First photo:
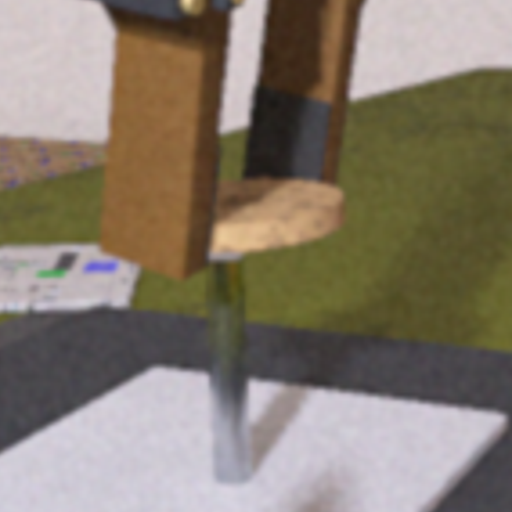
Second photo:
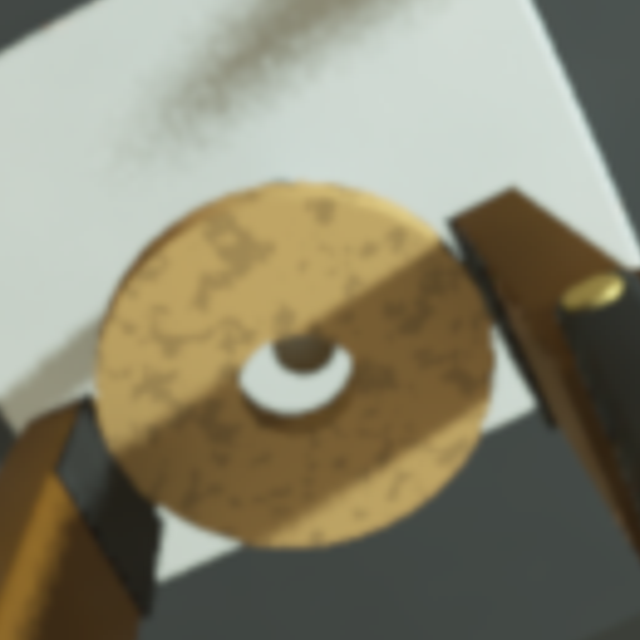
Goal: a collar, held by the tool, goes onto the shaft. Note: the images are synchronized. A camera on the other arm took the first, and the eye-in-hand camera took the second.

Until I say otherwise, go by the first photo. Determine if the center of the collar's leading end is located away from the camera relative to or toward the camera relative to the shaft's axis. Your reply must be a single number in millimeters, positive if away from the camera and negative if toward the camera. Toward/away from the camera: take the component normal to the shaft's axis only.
0
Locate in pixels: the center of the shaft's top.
(223, 255)
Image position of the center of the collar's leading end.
(233, 226)
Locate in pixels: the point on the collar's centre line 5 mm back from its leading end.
(231, 202)
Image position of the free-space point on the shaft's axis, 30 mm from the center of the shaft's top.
(217, 110)
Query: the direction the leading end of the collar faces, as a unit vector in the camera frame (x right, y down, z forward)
[0.06, 1.00, 0.07]
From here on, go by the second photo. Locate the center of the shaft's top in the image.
(304, 347)
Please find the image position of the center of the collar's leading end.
(293, 362)
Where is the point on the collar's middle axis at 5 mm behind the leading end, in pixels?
(297, 384)
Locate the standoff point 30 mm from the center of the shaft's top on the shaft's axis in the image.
(327, 489)
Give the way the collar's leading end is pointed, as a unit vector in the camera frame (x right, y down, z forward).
[-0.09, -0.45, 0.89]
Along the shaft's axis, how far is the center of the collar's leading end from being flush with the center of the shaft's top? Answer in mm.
6 mm
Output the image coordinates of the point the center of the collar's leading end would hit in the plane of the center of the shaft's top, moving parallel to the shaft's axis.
(290, 338)
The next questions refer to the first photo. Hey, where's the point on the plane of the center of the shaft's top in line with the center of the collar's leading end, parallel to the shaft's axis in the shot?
(234, 255)
